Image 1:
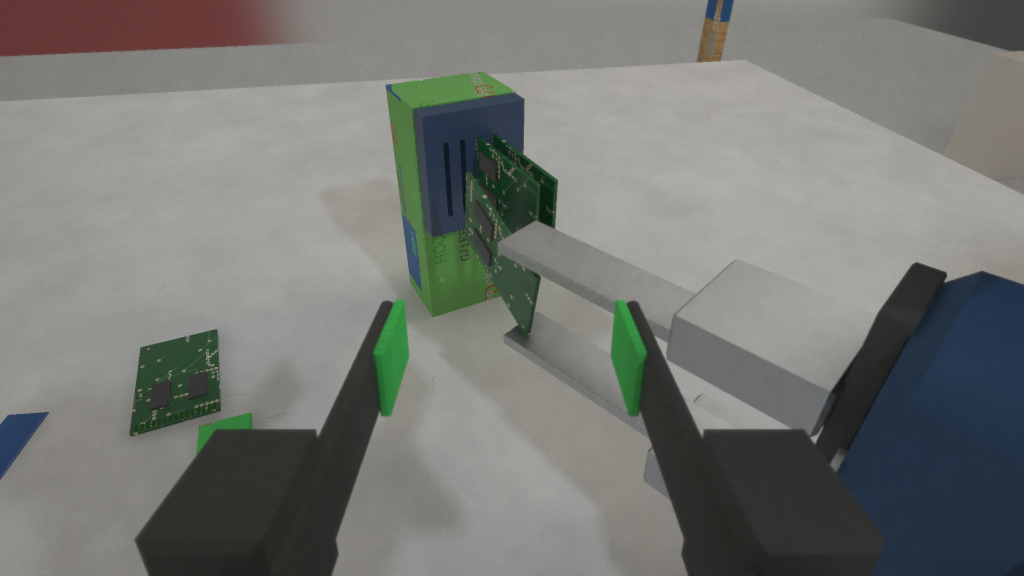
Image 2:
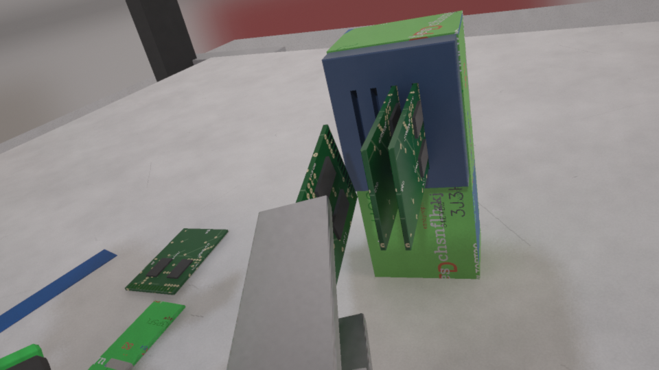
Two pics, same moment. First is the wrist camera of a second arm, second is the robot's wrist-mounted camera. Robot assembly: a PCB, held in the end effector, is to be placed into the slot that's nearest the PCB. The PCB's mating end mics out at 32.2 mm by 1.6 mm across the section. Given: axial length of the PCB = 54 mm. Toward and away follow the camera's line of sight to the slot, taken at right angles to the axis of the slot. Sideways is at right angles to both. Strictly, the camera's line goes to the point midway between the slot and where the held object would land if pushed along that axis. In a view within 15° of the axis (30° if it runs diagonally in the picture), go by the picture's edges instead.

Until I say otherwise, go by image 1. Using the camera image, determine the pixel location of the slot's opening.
(448, 181)
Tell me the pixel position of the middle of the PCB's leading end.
(467, 205)
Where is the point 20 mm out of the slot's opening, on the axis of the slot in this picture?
(468, 201)
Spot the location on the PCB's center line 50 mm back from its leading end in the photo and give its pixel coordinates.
(527, 300)
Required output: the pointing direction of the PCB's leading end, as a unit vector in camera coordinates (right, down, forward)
[-0.44, -0.72, 0.54]
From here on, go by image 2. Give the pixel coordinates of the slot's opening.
(361, 133)
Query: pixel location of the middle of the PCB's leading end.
(341, 162)
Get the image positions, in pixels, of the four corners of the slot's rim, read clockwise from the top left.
(350, 90), (356, 90), (372, 172), (366, 172)
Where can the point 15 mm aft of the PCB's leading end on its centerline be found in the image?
(332, 195)
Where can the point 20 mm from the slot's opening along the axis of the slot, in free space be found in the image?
(348, 158)
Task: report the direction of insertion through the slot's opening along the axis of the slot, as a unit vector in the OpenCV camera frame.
[0.28, -0.50, 0.82]
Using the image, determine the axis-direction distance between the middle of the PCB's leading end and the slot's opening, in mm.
22.7 mm
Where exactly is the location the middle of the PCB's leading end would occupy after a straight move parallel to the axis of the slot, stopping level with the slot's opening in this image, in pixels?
(357, 133)
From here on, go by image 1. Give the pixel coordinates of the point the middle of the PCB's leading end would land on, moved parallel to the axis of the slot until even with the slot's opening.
(444, 181)
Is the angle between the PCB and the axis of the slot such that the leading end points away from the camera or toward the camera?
Toward
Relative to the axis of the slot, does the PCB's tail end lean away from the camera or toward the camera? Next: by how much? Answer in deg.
Away, 12 deg
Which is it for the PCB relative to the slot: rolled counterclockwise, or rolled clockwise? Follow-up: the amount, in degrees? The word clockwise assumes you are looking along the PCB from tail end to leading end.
Counterclockwise, 3 deg
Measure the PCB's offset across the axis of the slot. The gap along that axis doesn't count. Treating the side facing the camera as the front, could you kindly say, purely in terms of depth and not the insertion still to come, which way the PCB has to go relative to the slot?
Toward the back
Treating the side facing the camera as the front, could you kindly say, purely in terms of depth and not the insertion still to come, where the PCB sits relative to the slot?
In front of it
